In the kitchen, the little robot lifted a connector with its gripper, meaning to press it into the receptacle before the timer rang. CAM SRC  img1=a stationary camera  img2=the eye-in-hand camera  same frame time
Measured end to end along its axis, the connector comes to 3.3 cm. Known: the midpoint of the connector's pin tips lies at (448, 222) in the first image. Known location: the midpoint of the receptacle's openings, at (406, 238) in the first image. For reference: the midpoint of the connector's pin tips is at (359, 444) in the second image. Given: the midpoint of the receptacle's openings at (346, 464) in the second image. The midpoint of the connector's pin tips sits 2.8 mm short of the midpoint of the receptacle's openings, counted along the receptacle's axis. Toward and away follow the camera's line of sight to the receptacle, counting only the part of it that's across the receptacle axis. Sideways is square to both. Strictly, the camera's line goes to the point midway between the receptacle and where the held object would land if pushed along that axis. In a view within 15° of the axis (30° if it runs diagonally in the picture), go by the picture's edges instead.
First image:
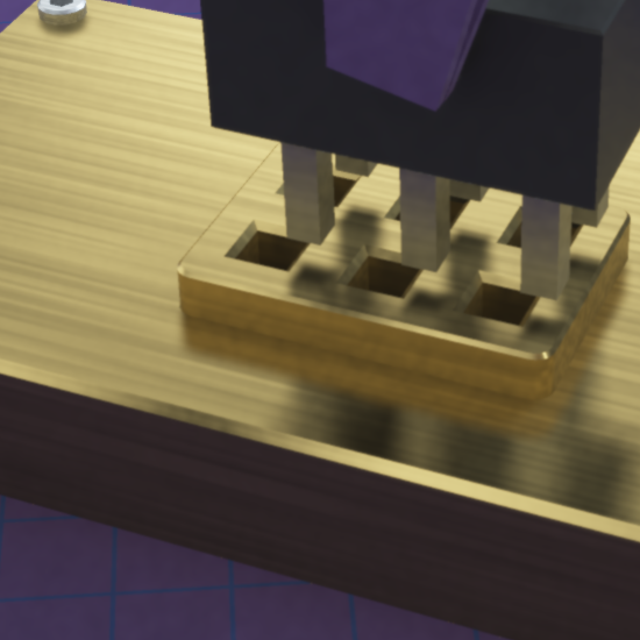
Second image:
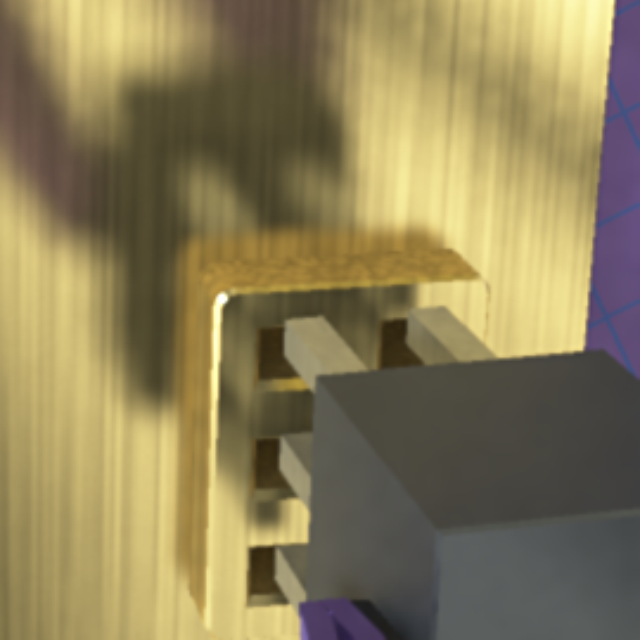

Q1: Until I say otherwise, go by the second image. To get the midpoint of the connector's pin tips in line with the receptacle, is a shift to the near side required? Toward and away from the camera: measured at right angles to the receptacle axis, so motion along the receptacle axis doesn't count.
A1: no
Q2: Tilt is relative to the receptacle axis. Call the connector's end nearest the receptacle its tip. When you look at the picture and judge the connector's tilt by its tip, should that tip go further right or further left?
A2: The tip should go further right.
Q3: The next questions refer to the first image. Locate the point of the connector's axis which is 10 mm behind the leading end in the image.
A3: (447, 138)
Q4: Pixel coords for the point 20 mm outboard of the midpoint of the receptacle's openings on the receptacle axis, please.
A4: (406, 62)
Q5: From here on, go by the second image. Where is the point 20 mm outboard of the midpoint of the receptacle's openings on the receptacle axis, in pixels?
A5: (453, 623)
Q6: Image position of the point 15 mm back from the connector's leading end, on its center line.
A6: (448, 558)
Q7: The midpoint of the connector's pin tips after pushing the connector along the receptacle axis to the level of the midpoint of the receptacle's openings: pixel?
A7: (345, 425)
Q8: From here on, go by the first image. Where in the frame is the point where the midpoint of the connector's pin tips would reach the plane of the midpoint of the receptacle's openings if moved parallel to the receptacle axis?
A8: (448, 246)
